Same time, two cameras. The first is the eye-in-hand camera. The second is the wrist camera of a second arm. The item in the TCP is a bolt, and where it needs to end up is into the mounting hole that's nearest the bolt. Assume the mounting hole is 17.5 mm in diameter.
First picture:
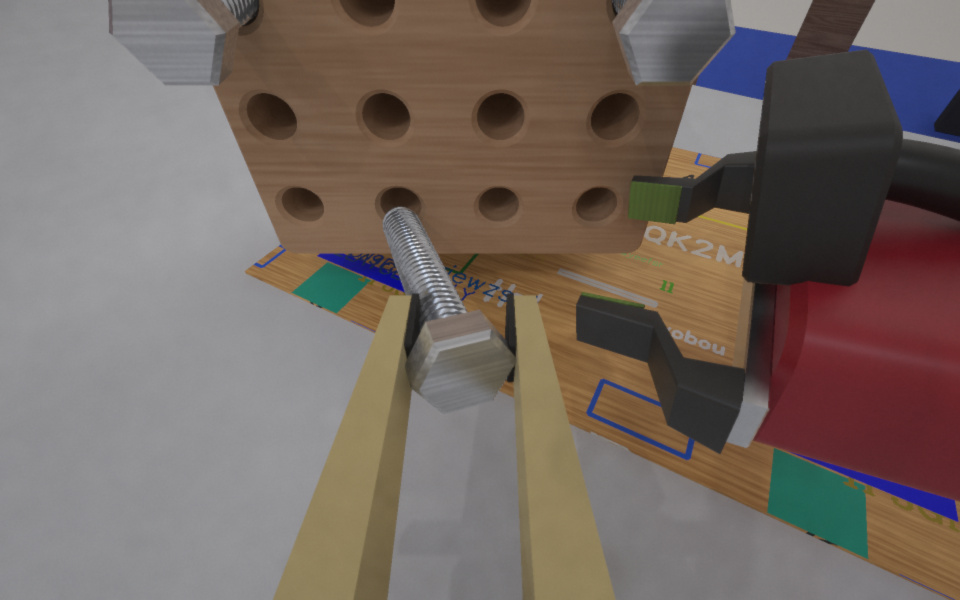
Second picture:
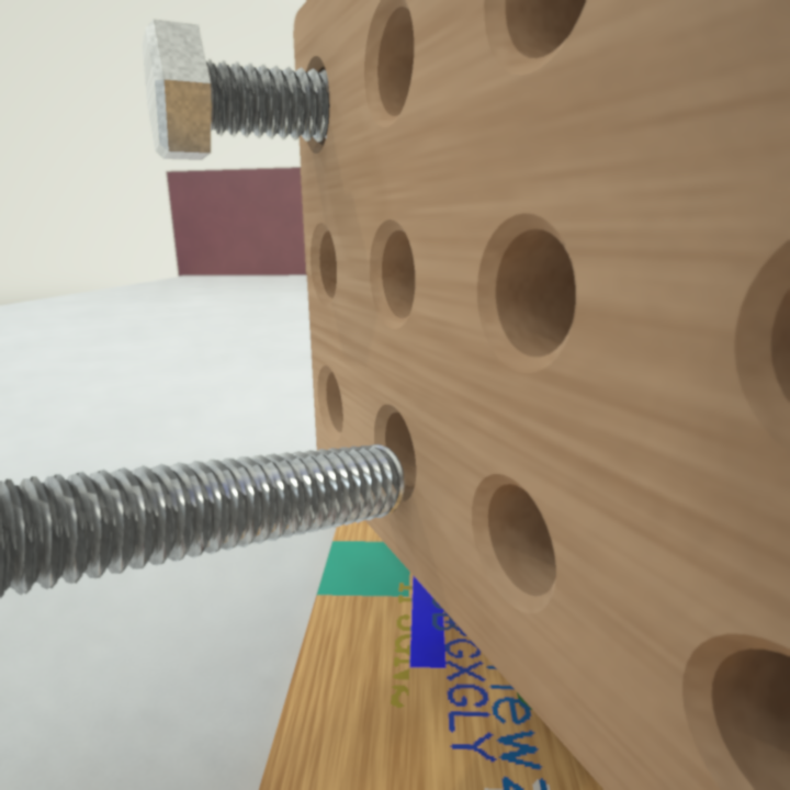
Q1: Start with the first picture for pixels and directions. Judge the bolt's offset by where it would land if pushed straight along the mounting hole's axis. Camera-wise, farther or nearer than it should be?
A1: Farther

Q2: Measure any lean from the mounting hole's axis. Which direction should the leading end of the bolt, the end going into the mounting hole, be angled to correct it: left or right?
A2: right

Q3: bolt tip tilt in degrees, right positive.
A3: -14

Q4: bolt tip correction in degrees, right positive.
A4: 14

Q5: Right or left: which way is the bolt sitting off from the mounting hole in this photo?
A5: right

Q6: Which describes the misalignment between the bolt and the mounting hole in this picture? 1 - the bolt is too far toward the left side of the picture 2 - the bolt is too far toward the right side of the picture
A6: 2

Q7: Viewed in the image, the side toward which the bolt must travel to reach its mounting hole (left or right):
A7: Left

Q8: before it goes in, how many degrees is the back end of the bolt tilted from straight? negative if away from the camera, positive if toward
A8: +18°

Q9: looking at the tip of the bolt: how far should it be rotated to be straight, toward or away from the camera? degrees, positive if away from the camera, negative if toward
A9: -18°

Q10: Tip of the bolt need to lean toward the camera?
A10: Yes
